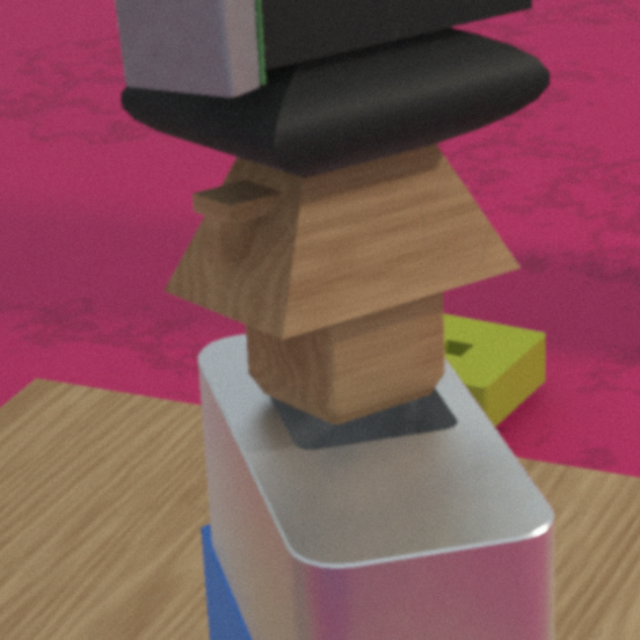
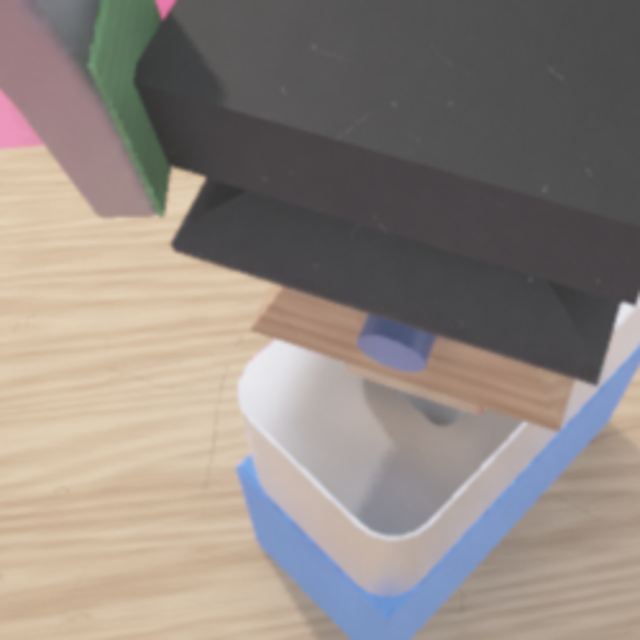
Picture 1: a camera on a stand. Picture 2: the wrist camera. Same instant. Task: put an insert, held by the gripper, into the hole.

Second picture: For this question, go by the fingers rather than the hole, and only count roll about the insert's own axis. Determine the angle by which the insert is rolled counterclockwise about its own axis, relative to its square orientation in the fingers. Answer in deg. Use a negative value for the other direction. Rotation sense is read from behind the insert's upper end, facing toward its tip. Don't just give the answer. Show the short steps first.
Across its tip, its midline runs from [381, 321] to [494, 357]
Square in the fingers, that would run from [377, 339] to [497, 338]
So it's rolled about 20° clockwise
=> -20
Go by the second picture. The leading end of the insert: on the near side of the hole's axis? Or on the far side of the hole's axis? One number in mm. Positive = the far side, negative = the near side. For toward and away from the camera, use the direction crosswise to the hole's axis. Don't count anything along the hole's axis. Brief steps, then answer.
The second picture: tip at [437, 338], hole at [438, 328]
The first picture: tip at [346, 392], hole at [359, 404]
Let g be the gap along the axis, d the offset away from the second picture's camera, and s the offset to the right in the second picture
s ≈ 0.0 mm
In the second picture it looks -1.8 mm out along the axis: 0.46 g + 0.89 d = -1.8
In the first picture it looks 2.0 mm out along the axis: 0.9 g - 0.29 d - 0.33 s = 2.0
Solving: g = 1.3 mm, d = -2.7 mm
=> -2.7
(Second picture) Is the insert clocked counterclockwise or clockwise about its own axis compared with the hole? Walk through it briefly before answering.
Across its tip, its midline runs from [381, 321] to [494, 357]
Matched to the hole, that would run from [393, 302] to [482, 376]
So it's rolled about 24° counterclockwise
=> counterclockwise
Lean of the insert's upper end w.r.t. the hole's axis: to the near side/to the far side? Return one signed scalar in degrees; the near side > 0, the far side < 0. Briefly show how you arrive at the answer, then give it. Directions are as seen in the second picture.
If it were straight, the insert would be seen about 27° from end-on
It's seen about 24° from end-on
Its upper end leans 27 - 24 = 3° to the near side, so its tip points to the far side
=> +3
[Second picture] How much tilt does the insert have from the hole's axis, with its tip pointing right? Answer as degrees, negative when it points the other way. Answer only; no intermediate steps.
+4
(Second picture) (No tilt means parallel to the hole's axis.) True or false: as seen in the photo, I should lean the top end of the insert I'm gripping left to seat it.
False
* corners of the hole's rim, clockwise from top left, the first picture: [261, 382], [415, 359], [462, 427], [298, 452]
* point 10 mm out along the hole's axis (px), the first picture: [357, 351]
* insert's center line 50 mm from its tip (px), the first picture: [334, 109]
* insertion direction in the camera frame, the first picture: [0.08, 0.89, 0.46]
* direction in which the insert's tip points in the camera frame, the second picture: [0.02, 0.48, 0.87]
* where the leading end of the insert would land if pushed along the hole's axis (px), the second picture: [436, 342]
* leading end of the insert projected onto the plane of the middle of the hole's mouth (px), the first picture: [347, 399]
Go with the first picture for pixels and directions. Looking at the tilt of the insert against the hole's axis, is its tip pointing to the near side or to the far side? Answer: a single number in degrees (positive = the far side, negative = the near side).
-5
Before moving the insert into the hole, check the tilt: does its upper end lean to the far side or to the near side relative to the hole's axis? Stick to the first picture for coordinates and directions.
far side
